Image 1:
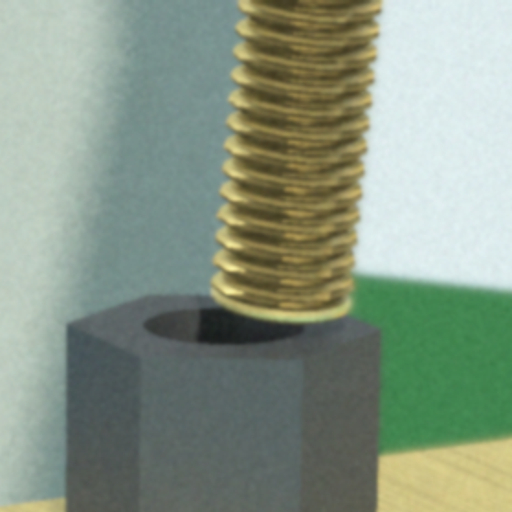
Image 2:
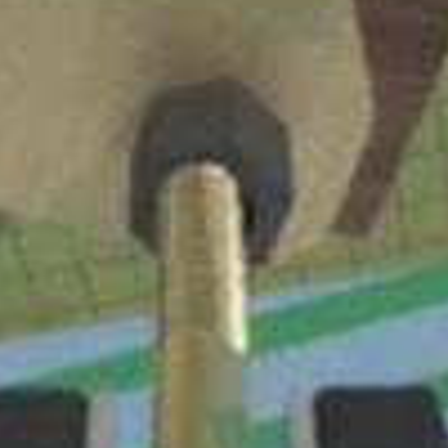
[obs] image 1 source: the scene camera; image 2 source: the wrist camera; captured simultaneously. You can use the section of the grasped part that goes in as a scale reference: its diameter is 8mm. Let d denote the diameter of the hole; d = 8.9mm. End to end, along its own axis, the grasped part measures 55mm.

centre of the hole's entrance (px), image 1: (223, 326)
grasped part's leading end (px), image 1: (280, 303)
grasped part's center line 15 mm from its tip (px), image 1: (307, 34)
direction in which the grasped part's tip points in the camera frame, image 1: [-0.09, 0.92, 0.37]
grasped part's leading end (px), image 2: (200, 198)
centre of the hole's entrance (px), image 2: (211, 215)
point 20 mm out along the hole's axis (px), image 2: (213, 344)
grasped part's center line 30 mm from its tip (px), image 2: (201, 375)
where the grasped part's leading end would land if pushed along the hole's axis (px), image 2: (200, 188)
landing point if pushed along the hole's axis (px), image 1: (280, 332)
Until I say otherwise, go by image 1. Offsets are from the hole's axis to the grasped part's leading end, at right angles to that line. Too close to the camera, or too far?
Too close.
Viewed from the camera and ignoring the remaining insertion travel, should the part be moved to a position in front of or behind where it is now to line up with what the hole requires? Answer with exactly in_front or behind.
behind
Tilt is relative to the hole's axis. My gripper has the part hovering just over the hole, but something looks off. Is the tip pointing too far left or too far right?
Too far left.
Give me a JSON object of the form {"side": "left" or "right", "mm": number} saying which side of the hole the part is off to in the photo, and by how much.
{"side": "right", "mm": 3.1}
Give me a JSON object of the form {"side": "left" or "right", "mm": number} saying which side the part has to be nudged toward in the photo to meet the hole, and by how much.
{"side": "left", "mm": 3.1}
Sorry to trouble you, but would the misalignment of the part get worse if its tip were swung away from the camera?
Yes
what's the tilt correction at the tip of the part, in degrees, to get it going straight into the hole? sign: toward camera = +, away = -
+4°
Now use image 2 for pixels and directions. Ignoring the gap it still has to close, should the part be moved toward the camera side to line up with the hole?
No
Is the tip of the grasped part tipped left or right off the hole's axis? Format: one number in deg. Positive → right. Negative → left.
0
